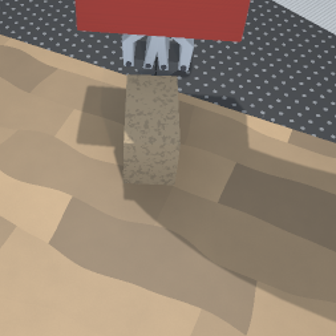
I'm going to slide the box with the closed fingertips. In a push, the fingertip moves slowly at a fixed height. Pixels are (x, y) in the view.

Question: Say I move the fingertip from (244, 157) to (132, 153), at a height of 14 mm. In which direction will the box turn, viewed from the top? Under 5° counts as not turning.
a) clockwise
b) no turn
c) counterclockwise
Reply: a
